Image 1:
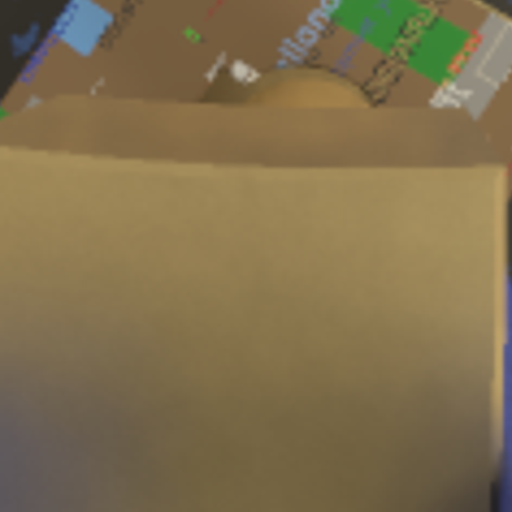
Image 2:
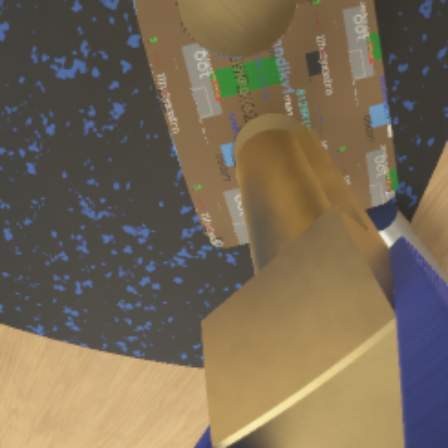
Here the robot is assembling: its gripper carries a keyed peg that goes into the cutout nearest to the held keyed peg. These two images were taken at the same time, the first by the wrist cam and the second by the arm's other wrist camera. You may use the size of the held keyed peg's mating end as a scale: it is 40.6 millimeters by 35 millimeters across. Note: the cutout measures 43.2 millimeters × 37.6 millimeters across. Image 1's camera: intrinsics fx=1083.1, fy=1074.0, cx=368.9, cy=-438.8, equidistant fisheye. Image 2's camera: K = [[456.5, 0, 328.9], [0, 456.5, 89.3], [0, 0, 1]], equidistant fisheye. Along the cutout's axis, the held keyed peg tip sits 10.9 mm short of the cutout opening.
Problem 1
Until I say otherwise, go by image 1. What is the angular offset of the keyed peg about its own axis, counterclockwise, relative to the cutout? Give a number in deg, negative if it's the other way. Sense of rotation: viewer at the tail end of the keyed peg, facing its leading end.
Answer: 32.2
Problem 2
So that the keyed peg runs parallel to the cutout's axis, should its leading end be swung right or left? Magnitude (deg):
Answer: 0.0°
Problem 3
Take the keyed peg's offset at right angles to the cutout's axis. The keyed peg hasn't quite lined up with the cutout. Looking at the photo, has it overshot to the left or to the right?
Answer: It has overshot to the right.
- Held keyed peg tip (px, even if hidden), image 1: (306, 157)
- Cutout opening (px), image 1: (300, 149)
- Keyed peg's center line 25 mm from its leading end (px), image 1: (298, 181)
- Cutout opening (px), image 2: (272, 151)
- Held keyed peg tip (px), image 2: (273, 163)
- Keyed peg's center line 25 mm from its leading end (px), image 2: (283, 189)
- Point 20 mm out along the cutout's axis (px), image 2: (279, 169)
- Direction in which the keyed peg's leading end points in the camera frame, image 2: [-0.26, -0.28, 0.92]
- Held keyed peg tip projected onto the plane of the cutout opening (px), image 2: (270, 153)
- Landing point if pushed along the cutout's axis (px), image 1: (309, 149)
